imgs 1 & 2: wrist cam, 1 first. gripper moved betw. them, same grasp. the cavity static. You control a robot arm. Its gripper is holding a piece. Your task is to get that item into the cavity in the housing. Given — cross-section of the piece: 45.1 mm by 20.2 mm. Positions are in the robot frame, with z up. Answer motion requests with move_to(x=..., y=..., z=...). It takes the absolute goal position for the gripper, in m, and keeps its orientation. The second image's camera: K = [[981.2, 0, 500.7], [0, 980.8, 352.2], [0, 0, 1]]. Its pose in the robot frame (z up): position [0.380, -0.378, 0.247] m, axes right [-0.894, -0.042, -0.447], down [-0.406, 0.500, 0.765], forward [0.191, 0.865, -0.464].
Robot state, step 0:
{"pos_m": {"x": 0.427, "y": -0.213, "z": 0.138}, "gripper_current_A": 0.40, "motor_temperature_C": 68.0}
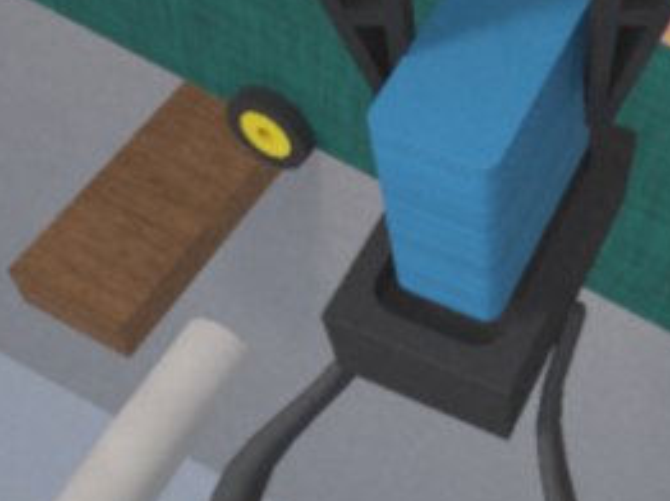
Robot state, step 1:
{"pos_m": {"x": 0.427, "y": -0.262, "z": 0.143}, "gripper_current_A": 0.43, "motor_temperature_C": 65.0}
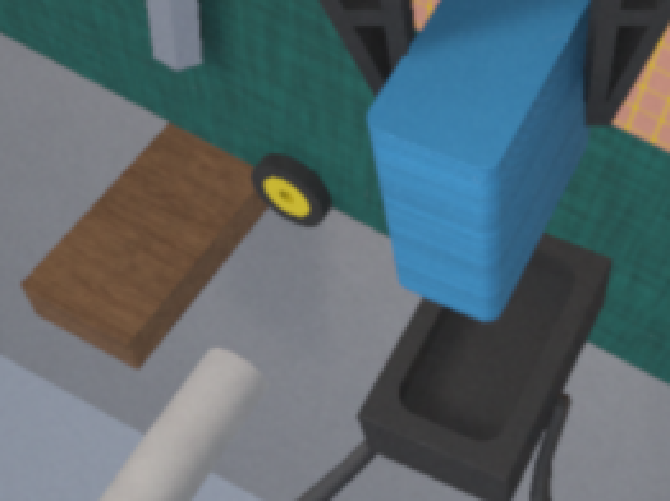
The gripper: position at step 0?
{"x": 0.427, "y": -0.213, "z": 0.138}
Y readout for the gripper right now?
-0.262
